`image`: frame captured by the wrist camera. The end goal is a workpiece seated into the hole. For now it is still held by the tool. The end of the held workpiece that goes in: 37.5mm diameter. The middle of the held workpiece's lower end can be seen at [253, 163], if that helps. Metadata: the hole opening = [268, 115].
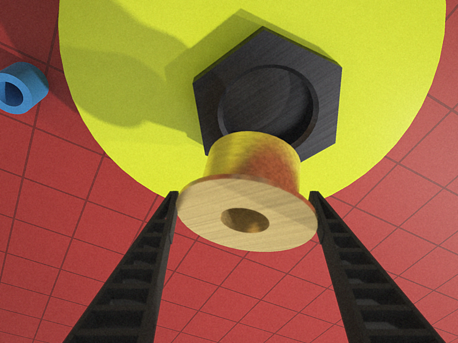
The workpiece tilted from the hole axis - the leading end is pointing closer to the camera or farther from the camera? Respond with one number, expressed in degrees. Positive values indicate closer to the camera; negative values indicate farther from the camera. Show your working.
Leading end at [253, 163]
20 mm back along its center line: [247, 205]
If it were straight, that would be at [257, 194]
The difference has a component of 11.1 px farther from the camera
At about 2.11 px/mm, that's 11.1 / 2.11 = 5.3 mm
Its rear end leans asin(5.3 / 20) = 15° that way, so its leading end points closer to the camera
Final answer: +15
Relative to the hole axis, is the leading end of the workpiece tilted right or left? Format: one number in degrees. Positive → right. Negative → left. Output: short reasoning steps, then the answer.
Leading end at [253, 163]
20 mm back along its center line: [247, 205]
If it were straight, that would be at [257, 194]
The difference has a component of 12.5 px left
At about 2.75 px/mm, that's 12.5 / 2.75 = 4.5 mm
Its rear end leans asin(4.5 / 20) = 13° that way, so its leading end points right
Final answer: +13
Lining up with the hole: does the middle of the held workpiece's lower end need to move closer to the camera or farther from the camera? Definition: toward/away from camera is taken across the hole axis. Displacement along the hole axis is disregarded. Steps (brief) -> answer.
Leading end at [253, 163], hole at [268, 115]
Gap along the axis ≈ 19.4 mm
Pushed straight in, it lands at [251, 140]
Its miss has a component of 21.9 px farther from the camera
Scale that way ≈ 1.99 px/mm
Offset = 21.9 / 1.99 = 11.0 mm
Final answer: Closer
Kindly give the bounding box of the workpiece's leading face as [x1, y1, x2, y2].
[208, 131, 300, 190]
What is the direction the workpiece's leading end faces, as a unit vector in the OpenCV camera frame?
[0.17, -0.78, 0.60]
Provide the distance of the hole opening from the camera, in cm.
14.4 cm
